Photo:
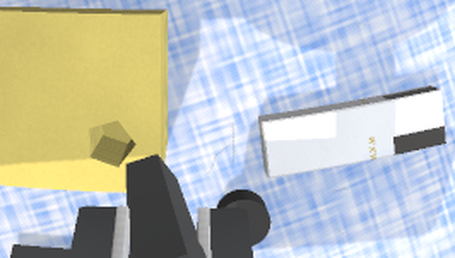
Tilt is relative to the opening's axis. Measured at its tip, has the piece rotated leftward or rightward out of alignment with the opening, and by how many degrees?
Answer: Leftward, 6°

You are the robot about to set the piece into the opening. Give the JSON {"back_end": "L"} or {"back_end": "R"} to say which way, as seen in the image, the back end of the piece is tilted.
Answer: {"back_end": "R"}

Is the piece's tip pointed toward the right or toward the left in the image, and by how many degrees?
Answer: Toward the left, 6°

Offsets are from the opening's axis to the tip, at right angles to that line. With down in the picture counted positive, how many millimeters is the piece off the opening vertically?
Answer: 2.5 mm

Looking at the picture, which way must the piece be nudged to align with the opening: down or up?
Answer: Up

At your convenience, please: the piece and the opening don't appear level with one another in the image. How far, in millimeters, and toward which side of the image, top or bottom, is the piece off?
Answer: Toward the bottom, 2.5 mm

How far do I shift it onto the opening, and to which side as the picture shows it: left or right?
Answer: 10.7 mm to the left

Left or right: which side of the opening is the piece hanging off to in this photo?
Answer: right
